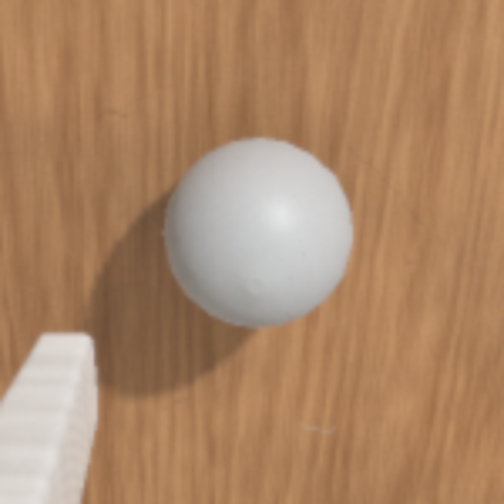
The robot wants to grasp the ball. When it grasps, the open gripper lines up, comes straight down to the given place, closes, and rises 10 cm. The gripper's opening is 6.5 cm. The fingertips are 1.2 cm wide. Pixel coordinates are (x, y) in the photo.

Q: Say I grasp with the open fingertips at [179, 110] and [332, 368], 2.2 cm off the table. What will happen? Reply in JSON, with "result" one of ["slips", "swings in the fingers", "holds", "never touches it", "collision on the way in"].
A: {"result": "holds"}
